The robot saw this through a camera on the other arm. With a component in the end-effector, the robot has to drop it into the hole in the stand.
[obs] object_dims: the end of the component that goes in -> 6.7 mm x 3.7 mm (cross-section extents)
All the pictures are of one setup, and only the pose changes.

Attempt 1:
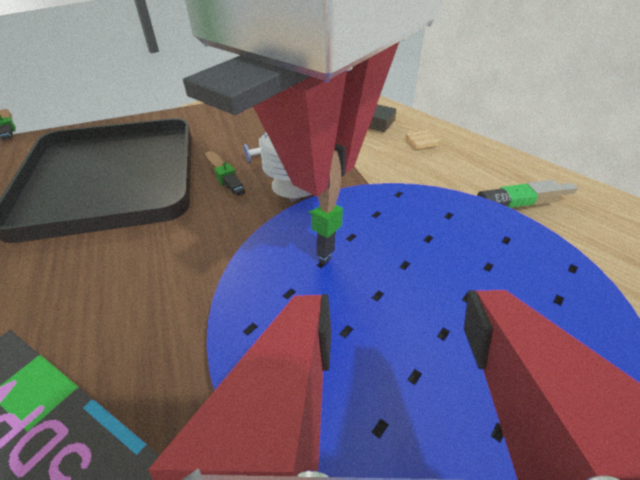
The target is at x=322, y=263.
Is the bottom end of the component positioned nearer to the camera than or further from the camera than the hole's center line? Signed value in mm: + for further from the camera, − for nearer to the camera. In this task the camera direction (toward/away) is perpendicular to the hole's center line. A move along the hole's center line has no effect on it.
+2
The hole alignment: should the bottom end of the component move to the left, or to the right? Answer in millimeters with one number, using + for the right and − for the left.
-2
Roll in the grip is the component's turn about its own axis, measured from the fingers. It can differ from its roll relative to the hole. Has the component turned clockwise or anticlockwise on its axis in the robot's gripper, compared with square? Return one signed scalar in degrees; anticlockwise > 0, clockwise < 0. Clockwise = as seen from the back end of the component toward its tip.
0
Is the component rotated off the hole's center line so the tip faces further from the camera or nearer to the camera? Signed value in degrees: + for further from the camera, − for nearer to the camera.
-2
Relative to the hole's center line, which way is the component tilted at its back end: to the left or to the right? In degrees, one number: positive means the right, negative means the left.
+2
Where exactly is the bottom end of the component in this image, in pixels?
x=325, y=260
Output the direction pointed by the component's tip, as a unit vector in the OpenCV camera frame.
[-0.03, 0.76, 0.65]
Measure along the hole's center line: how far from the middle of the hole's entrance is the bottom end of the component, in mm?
0 mm

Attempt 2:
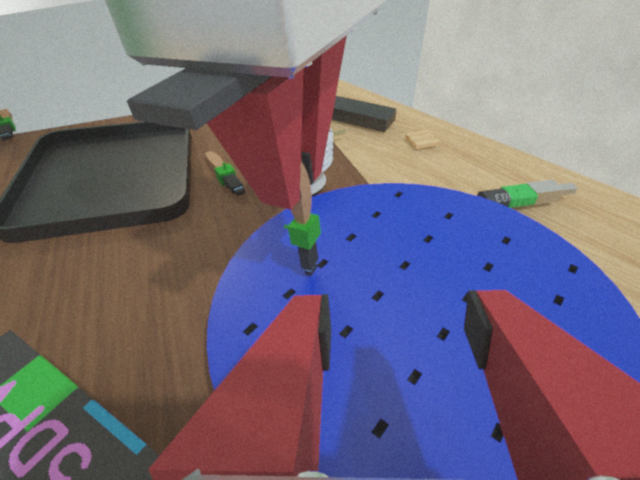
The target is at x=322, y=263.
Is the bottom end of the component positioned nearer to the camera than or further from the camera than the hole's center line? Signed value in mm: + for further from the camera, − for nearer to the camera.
-8
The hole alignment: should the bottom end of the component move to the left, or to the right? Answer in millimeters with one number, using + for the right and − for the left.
+6
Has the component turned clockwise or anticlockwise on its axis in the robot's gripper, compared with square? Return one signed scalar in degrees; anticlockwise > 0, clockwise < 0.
0
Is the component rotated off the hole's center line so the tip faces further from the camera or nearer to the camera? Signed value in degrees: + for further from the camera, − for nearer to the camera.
-1
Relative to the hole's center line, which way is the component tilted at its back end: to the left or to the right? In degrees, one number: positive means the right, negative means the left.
-5
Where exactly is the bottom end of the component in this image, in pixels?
x=311, y=271
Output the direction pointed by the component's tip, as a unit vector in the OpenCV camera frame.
[0.09, 0.74, 0.67]
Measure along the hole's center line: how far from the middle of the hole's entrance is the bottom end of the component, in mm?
3 mm

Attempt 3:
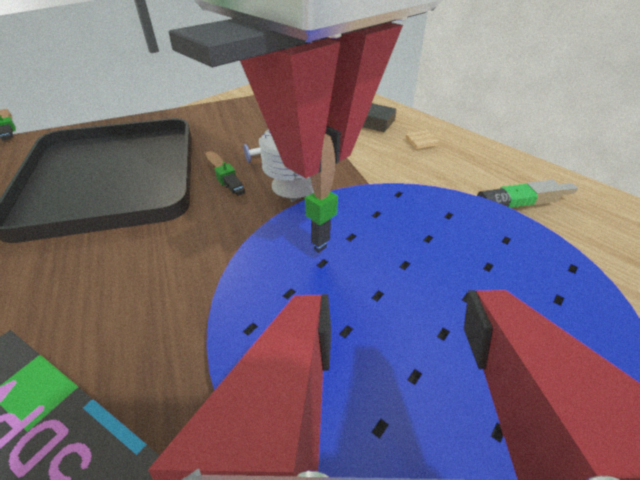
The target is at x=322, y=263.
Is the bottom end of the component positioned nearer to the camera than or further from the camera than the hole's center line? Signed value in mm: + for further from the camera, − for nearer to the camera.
+4
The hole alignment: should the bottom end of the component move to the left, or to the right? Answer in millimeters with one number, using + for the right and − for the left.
+1
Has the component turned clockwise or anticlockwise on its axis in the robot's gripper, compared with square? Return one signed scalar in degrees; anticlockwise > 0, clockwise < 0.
0
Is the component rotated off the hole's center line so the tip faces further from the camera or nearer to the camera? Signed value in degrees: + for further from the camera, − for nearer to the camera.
-2
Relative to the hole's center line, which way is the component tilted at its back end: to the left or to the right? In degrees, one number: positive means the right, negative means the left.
+1
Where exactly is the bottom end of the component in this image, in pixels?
x=320, y=248
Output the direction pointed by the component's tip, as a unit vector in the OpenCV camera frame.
[-0.02, 0.75, 0.66]
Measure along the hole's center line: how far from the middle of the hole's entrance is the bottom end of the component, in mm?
7 mm

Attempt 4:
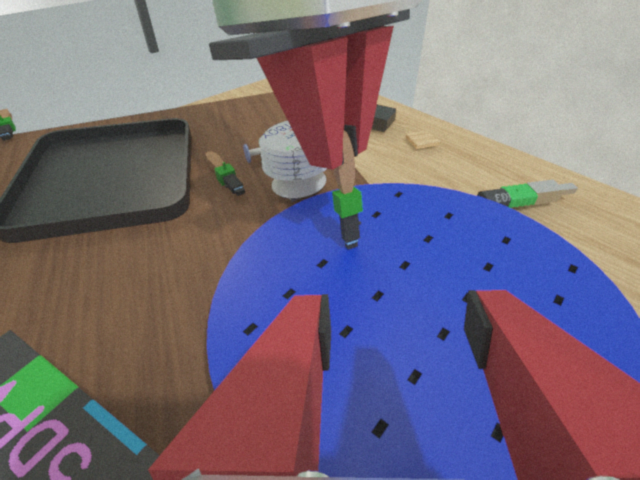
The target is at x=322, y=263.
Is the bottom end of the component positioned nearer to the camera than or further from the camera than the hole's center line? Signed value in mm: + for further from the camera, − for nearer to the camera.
+13
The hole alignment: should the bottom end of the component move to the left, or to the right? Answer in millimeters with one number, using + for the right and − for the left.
-16
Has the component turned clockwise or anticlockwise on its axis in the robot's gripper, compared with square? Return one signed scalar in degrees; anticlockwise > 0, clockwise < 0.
-27
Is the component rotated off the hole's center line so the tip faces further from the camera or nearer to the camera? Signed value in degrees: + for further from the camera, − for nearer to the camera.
-11
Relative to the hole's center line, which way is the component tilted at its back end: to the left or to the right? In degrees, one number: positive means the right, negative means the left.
-7
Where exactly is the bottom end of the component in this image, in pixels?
x=351, y=246
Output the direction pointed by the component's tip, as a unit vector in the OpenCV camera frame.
[0.12, 0.84, 0.52]
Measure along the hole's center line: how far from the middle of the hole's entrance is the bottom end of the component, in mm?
1 mm

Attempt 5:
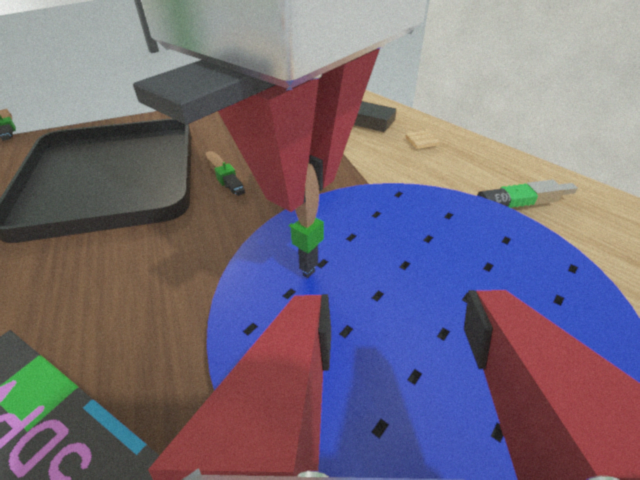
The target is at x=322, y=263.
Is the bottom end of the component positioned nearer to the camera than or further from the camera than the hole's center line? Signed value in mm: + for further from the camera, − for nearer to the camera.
-9
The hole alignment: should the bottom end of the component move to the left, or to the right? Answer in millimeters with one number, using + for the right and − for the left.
+7
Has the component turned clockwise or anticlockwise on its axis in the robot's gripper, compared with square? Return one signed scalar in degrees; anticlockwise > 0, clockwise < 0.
+1
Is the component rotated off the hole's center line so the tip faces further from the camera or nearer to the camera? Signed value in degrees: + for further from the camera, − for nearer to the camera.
0
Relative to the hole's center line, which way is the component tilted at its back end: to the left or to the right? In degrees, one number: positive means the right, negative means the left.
0
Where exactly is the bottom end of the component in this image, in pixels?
x=309, y=273
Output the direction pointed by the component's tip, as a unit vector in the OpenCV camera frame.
[0.01, 0.73, 0.68]
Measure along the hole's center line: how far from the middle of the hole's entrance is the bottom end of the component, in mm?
2 mm

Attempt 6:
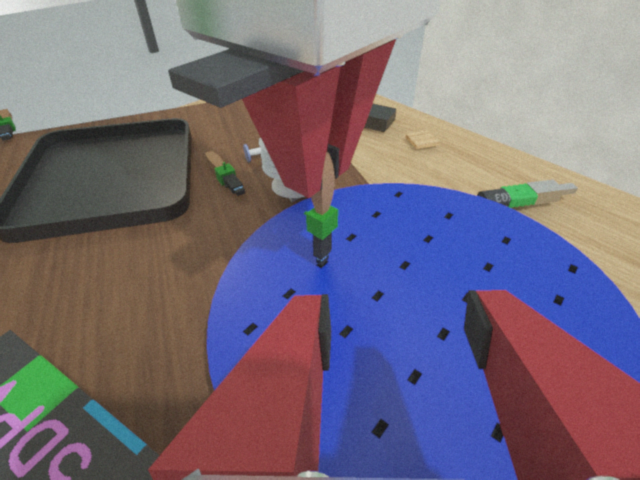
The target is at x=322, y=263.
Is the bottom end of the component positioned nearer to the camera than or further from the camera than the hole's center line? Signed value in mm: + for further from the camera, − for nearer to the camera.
0
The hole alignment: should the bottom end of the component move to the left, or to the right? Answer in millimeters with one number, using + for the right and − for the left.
0
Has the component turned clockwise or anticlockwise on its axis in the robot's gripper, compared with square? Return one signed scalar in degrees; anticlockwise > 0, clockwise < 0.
0
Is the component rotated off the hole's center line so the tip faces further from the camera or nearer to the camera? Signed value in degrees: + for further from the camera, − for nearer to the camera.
0
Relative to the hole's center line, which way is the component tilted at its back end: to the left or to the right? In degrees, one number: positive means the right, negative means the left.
0
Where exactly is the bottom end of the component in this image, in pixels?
x=322, y=260
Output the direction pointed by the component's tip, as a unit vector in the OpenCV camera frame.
[0.01, 0.73, 0.68]
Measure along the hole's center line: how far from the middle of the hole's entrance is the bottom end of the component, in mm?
2 mm

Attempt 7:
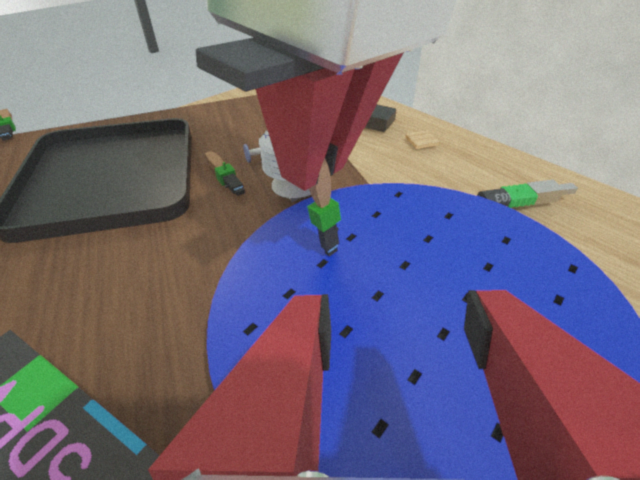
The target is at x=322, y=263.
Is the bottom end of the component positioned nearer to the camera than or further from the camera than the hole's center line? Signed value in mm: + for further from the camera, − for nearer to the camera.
+8
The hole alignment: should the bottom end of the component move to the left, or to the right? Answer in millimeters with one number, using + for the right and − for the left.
-5
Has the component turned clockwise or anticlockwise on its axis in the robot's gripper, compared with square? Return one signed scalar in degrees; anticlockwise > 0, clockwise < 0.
-13
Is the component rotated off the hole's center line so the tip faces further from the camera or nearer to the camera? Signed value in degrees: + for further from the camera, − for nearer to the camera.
+1
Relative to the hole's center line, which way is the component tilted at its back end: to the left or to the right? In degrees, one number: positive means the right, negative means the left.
-8
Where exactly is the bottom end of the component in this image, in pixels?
x=331, y=252
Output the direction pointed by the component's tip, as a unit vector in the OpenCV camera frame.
[0.15, 0.72, 0.68]
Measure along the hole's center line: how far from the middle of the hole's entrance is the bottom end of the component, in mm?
1 mm

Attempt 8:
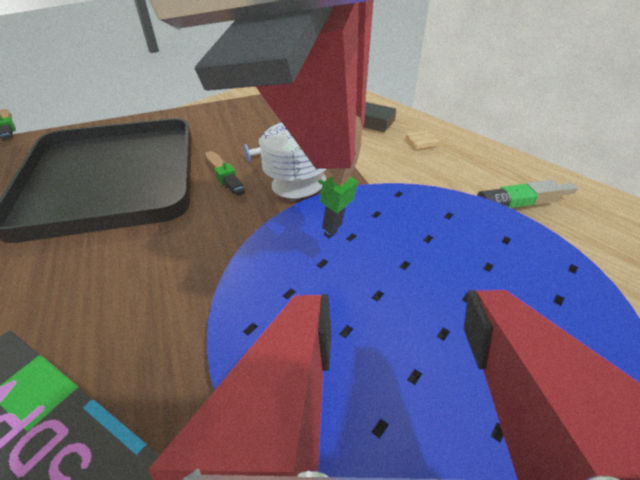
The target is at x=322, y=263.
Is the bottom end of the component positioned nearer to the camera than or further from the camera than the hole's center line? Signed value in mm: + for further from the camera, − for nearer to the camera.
-2
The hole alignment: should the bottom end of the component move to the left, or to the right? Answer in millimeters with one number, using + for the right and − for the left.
-4
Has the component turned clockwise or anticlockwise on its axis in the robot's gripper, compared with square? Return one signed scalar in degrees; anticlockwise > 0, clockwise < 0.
-27
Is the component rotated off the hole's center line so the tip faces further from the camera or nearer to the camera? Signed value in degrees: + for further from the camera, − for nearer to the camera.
+7
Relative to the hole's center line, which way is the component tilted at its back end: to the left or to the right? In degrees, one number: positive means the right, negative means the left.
+7
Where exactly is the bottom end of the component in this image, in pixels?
x=330, y=234
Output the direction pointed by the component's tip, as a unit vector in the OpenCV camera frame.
[-0.11, 0.64, 0.76]
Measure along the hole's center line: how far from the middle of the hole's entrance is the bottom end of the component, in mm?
24 mm
